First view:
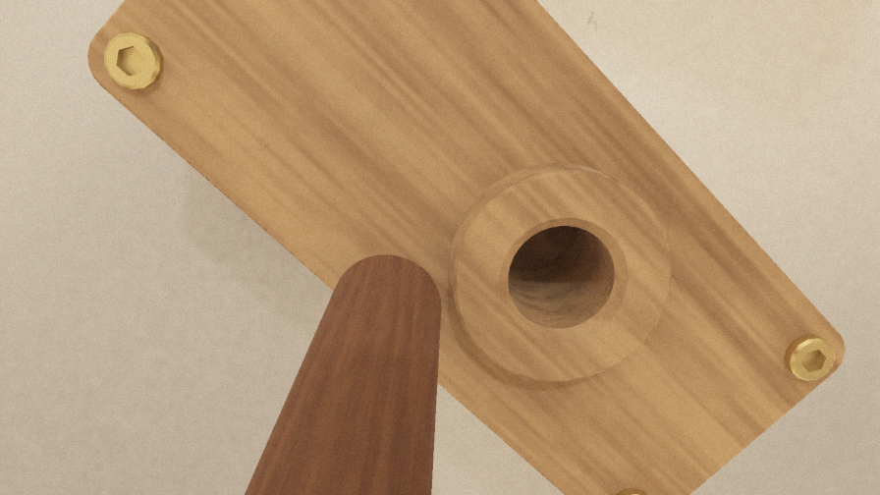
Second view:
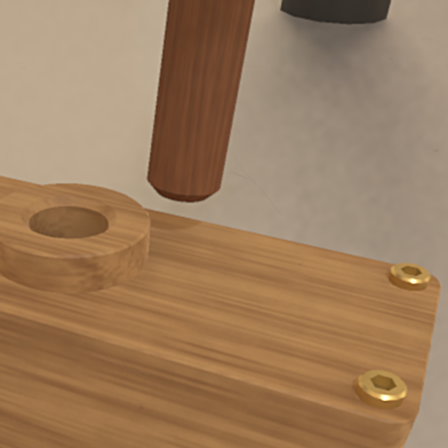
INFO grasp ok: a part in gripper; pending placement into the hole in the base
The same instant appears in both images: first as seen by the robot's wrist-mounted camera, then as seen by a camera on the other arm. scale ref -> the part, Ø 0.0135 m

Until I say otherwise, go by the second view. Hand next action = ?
Tilt the part's rear end 3 degrees to the left and 5 degrees nearer to the camera, pivoting on its tip. Shift the part 0.0199 m to the left and 0.0105 m nearer to the camera. Then slide it straight in.
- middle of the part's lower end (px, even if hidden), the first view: (388, 299)
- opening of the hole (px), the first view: (563, 281)
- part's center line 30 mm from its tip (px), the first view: (357, 431)
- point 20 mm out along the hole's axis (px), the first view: (607, 341)
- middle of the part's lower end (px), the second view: (181, 193)
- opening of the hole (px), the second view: (68, 216)
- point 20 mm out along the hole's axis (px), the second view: (68, 94)
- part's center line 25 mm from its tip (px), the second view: (205, 41)
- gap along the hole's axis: 0.0006 m
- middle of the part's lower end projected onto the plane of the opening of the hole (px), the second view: (181, 196)
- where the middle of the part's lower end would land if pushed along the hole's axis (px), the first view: (388, 298)
